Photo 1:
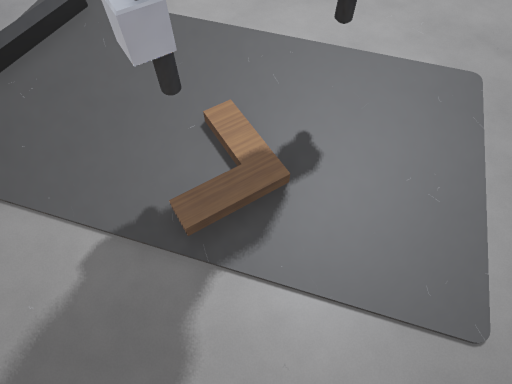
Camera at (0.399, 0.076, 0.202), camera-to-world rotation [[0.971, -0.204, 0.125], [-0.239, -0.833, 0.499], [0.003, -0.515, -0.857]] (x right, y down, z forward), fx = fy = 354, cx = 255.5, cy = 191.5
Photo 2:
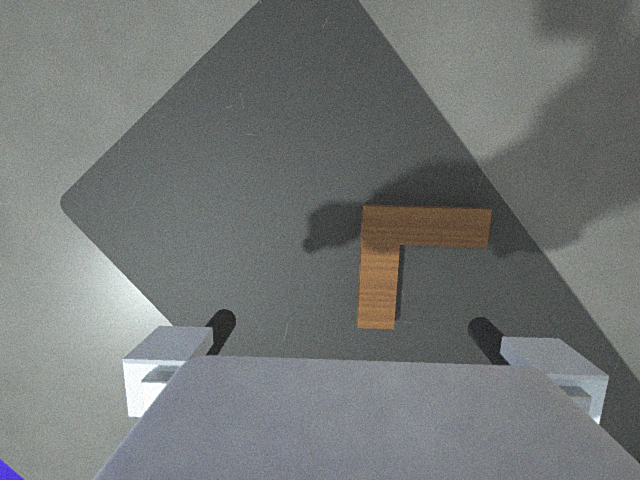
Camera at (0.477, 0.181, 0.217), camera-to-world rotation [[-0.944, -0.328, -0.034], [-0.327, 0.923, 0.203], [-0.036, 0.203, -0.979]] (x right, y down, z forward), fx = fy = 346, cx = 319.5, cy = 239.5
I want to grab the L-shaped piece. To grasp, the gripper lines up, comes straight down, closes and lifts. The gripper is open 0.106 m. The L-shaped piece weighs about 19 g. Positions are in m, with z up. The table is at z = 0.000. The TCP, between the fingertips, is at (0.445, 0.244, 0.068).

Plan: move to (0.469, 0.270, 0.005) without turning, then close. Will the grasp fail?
Yes.
